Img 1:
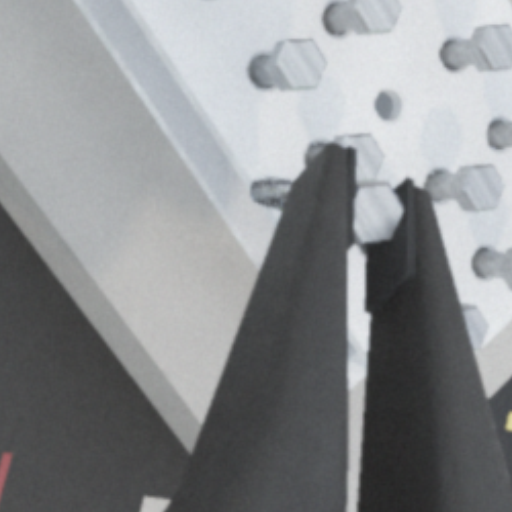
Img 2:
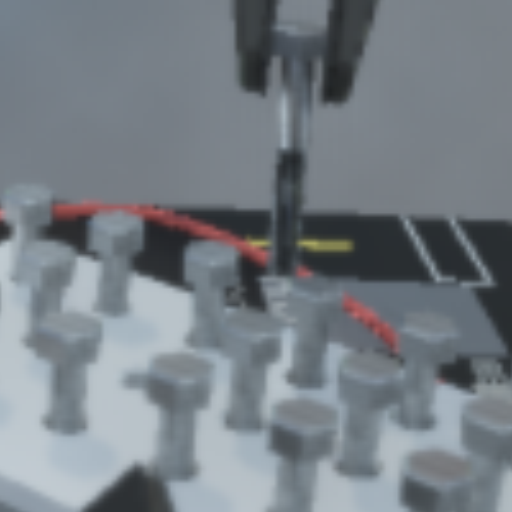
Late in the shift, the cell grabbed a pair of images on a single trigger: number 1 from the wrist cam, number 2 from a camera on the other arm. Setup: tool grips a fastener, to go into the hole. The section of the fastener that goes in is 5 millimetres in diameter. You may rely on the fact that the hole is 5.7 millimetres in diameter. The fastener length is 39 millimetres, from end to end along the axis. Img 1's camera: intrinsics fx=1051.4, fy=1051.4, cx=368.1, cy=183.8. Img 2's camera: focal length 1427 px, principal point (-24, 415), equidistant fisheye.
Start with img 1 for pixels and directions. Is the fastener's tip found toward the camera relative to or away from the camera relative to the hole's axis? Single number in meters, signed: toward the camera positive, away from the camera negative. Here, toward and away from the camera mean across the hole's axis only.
0.0278

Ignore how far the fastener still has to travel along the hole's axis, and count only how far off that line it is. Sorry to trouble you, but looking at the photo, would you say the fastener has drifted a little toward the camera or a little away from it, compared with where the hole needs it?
toward

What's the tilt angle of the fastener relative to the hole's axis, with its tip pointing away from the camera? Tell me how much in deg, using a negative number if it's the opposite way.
1.3

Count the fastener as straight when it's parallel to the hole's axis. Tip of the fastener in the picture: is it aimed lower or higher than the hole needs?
higher

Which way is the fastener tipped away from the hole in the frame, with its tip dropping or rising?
rising
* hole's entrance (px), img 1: (390, 104)
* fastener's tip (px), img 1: (263, 190)
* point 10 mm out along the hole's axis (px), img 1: (419, 102)
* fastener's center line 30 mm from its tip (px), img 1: (345, 207)
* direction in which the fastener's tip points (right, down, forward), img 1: [-0.45, -0.07, 0.89]
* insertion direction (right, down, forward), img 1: [-0.47, -0.02, 0.88]
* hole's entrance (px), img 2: (140, 378)
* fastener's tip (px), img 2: (281, 273)
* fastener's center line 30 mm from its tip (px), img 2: (297, 82)
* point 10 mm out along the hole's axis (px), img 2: (144, 314)
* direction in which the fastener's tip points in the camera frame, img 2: [0.00, 0.90, 0.44]
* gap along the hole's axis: 0.0076 m
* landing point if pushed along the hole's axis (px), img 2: (277, 318)
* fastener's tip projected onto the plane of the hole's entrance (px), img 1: (245, 189)

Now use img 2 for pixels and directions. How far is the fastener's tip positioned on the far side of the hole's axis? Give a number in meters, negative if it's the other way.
0.0240

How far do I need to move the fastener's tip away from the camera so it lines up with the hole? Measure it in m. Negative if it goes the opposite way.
-0.0240

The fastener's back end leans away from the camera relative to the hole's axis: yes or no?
yes

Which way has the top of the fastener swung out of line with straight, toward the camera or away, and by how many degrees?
Away from the camera, 3.2°
